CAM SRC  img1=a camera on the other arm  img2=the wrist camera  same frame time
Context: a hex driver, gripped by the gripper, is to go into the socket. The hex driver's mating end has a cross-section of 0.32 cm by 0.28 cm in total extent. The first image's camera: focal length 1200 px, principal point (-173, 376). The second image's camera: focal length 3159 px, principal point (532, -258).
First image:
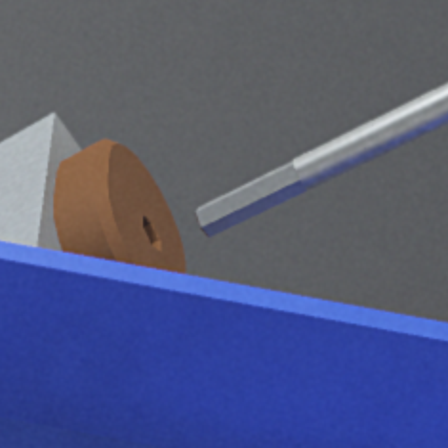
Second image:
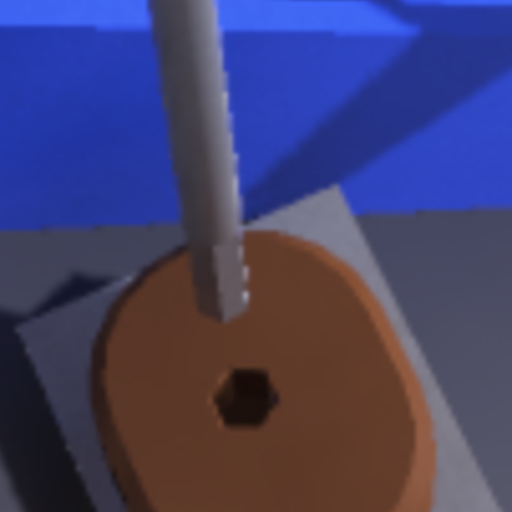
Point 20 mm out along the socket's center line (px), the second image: (218, 248)
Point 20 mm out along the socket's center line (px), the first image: (346, 140)
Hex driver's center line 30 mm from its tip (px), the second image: (185, 32)
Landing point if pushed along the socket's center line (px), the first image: (148, 248)
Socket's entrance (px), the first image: (151, 233)
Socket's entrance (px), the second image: (244, 398)
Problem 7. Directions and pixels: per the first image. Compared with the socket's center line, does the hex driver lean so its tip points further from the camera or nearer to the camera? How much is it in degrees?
Further, 0.8°
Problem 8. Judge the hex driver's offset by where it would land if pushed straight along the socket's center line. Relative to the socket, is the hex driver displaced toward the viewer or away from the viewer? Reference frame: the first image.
Toward the viewer
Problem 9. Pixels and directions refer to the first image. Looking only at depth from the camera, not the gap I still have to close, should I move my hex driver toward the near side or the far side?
Toward the far side.
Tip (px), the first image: (202, 223)
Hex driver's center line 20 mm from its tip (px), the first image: (411, 121)
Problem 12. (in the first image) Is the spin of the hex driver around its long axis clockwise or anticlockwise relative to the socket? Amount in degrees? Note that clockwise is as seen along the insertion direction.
Clockwise, 20.1°
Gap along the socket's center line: 5.8 mm
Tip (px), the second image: (222, 298)
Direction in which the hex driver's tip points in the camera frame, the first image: [-0.75, 0.37, 0.55]
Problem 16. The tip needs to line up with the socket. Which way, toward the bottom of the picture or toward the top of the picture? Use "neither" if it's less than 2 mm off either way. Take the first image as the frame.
neither
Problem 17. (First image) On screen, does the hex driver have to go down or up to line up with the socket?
Up
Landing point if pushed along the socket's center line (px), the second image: (229, 340)
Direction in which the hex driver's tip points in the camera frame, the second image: [-0.02, 0.57, 0.82]
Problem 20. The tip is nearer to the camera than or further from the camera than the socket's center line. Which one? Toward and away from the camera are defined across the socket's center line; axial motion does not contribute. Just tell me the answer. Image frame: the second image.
Further
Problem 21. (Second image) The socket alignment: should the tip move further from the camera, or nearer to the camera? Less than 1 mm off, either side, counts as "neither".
Nearer
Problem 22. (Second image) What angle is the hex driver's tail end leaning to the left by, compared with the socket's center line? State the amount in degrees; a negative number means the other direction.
-0.8
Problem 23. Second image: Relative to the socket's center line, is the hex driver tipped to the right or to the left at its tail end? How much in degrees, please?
Right, 0.8°
